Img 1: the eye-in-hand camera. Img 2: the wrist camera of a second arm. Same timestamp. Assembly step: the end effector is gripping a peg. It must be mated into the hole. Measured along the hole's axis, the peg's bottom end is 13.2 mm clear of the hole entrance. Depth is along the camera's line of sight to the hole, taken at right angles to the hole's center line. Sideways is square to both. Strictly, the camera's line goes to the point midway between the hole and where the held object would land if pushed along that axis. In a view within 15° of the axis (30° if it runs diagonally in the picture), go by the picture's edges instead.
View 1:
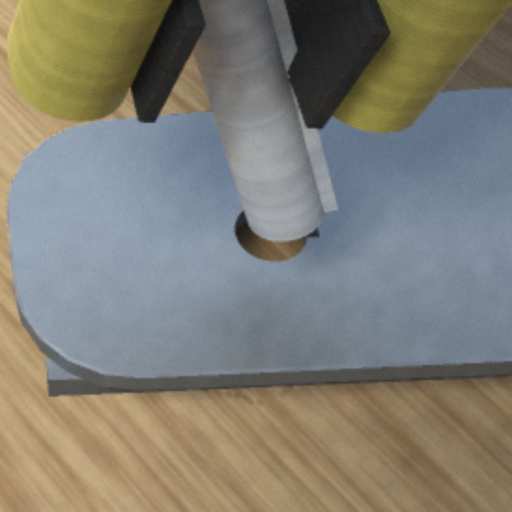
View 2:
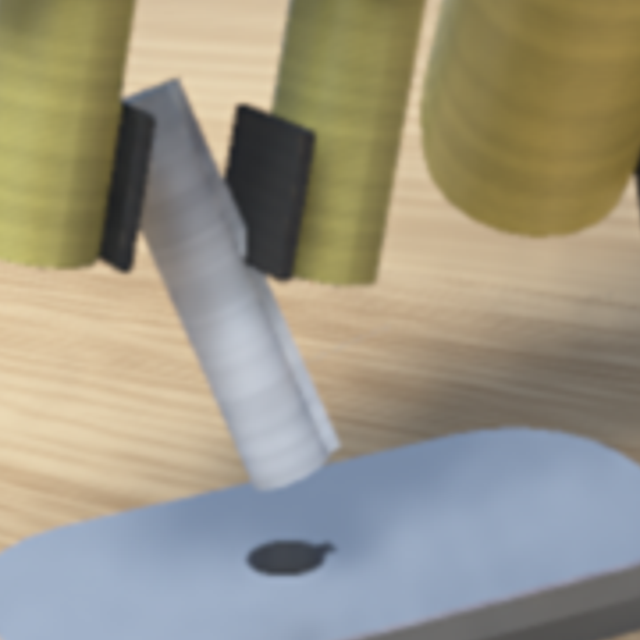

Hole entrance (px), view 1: (270, 231)
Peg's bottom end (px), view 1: (285, 214)
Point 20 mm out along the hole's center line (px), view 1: (293, 149)
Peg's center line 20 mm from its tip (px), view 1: (251, 98)
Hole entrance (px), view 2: (286, 558)
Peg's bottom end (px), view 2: (291, 470)
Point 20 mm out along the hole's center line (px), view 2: (277, 395)
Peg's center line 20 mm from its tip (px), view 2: (218, 306)
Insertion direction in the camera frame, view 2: [0.06, 0.95, 0.32]
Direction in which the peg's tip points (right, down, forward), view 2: [0.40, 0.90, 0.17]
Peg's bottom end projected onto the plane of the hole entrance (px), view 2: (296, 578)
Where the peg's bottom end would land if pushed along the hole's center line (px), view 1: (270, 264)
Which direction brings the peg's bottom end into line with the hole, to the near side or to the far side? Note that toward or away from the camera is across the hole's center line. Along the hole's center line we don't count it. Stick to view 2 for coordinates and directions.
Far side
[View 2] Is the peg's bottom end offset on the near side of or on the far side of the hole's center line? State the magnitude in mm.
5 mm to the near side
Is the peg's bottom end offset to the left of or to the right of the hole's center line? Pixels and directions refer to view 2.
Right
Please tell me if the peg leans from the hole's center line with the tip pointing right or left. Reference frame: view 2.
Right
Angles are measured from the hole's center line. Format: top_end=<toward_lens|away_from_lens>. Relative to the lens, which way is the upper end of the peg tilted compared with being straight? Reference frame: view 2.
top_end=away_from_lens
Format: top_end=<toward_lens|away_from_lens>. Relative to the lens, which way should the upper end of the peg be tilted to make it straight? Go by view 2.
top_end=toward_lens
